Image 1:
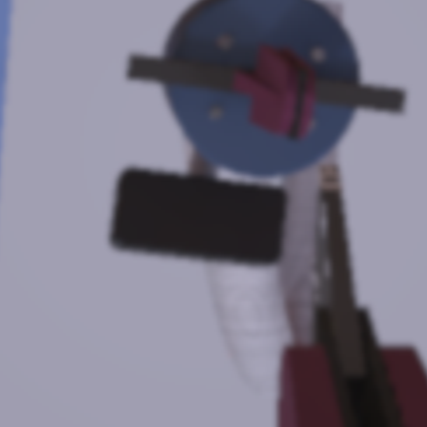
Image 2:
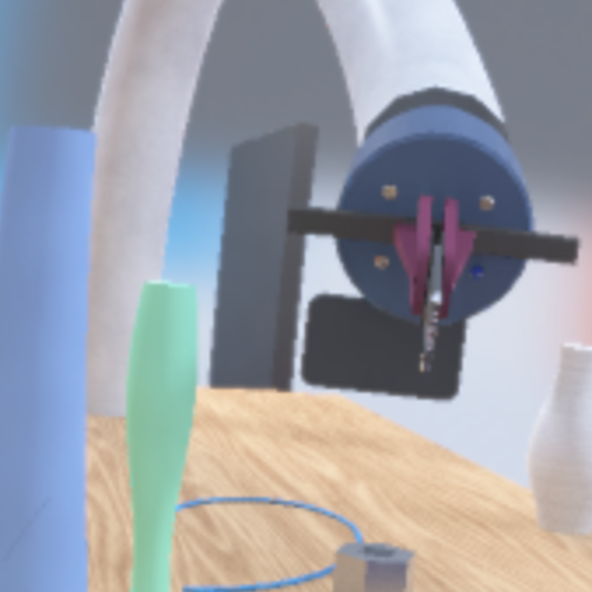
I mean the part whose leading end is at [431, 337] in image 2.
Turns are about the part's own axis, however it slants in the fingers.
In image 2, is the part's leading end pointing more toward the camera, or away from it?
Toward
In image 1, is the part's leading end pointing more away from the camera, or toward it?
Away
